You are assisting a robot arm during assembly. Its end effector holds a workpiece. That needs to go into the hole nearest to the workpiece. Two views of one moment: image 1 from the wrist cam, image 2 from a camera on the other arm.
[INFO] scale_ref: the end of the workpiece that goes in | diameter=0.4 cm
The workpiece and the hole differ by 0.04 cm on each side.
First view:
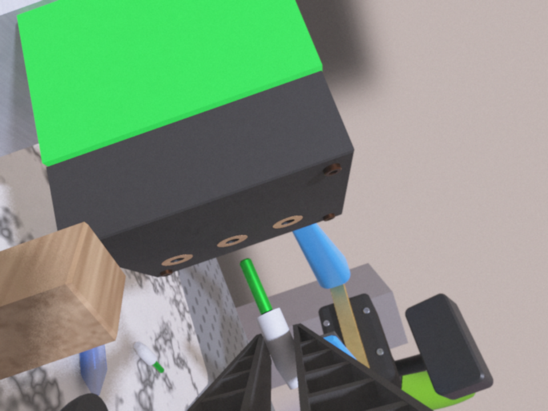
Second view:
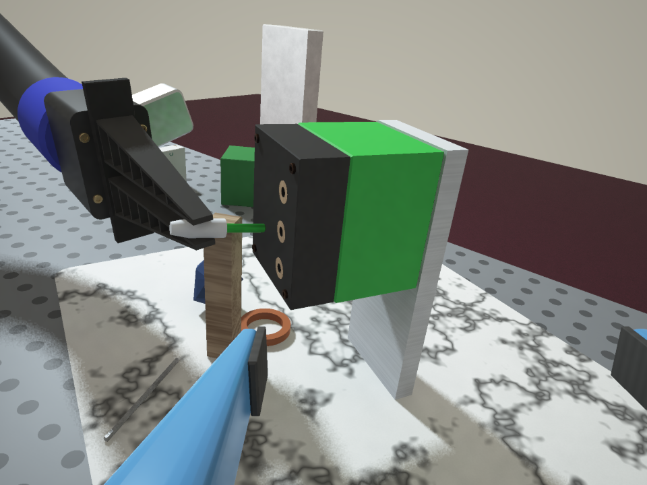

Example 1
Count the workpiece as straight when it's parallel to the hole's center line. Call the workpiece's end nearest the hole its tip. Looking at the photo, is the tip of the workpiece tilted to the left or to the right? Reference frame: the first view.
To the left.
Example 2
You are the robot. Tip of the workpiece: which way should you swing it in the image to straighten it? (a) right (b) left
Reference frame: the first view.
a
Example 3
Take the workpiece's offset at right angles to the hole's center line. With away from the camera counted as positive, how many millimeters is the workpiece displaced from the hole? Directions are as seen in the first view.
-2 mm
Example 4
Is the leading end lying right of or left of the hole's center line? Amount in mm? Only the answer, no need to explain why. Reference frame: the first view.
right, 2 mm
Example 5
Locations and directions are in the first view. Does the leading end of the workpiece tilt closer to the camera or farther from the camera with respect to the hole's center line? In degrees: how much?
farther, 1°
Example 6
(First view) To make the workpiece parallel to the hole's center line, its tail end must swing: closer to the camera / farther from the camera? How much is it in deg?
farther, 1°
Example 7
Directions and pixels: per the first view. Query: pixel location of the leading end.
(244, 259)
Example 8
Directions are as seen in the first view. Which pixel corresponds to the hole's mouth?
(232, 241)
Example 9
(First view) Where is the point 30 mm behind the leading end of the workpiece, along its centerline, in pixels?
(284, 351)
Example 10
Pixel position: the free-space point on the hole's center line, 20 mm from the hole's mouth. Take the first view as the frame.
(250, 301)
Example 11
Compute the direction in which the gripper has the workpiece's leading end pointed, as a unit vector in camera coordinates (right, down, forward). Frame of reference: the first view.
[-0.41, -0.87, 0.29]
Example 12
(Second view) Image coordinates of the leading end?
(264, 228)
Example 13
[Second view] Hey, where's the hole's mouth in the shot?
(281, 231)
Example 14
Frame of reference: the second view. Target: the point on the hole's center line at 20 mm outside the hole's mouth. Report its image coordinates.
(237, 236)
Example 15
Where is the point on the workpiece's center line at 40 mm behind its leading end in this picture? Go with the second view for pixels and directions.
(170, 228)
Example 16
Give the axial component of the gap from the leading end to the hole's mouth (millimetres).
7 mm
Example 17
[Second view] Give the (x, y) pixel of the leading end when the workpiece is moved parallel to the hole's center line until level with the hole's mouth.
(280, 226)
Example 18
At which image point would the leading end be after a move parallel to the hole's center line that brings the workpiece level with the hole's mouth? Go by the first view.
(237, 238)
